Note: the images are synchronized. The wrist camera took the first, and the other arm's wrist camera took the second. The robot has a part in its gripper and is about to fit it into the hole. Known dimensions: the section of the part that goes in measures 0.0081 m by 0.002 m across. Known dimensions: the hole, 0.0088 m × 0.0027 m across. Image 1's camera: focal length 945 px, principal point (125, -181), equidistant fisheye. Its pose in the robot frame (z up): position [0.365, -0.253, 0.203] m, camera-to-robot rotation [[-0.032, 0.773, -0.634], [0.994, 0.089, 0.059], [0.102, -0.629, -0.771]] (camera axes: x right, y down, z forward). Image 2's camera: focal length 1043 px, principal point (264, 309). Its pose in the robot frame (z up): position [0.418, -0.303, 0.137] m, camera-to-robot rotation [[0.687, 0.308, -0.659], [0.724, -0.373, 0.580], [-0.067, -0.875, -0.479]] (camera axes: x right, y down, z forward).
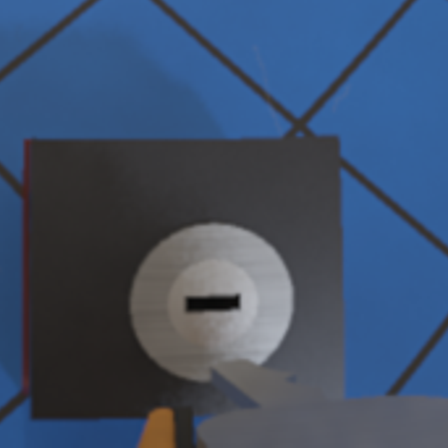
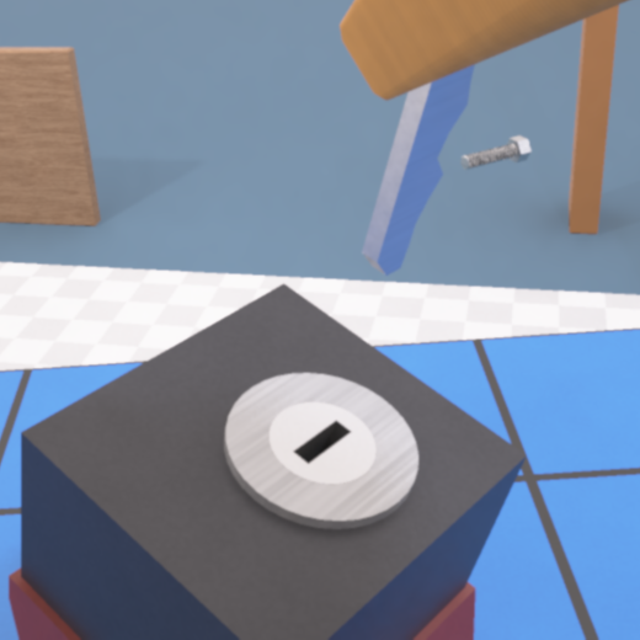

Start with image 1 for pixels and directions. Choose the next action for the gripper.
Move the part 3.7 mm right and 3.8 mm up in the image. Then guide it straight in.

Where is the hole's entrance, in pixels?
(213, 303)

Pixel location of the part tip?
(237, 367)

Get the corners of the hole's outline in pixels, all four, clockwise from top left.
(184, 296), (241, 293), (241, 310), (184, 313)

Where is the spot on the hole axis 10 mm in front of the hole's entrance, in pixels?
(226, 311)

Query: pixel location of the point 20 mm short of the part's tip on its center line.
(287, 402)

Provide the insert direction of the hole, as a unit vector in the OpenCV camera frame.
[-0.11, 0.37, 0.92]

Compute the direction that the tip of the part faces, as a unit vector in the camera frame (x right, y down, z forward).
[-0.14, 0.37, 0.92]

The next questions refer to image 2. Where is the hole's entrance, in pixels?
(322, 441)

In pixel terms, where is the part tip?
(386, 267)

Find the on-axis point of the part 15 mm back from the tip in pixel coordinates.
(424, 144)

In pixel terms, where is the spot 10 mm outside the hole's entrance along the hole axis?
(337, 387)

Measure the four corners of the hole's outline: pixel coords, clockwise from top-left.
(292, 451), (336, 420), (351, 432), (308, 464)

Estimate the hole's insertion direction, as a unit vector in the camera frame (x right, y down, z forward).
[-0.15, 0.75, 0.64]

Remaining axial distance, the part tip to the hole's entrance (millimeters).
33.3 mm

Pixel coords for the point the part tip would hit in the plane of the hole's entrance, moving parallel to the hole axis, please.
(326, 473)

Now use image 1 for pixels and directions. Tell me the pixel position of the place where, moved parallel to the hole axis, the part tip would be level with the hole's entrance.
(189, 328)
